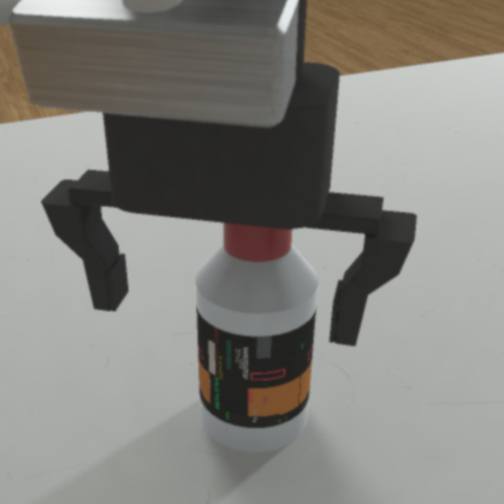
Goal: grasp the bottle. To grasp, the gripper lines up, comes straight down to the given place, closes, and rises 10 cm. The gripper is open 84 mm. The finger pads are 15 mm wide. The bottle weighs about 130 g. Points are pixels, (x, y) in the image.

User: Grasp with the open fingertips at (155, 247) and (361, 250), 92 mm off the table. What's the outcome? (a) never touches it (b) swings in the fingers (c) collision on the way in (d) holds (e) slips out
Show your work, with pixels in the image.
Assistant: Way in: clear.
The fingers overlap it by 18 mm from their tips.
Width at the pads: 27 mm
Once gripped, the pads press on it head-on.
Weight: about 130 g
Center of mass: (255, 336), 0 mm horizontally from the middle of where it's gripped
The pads can hold that.
Answer: d
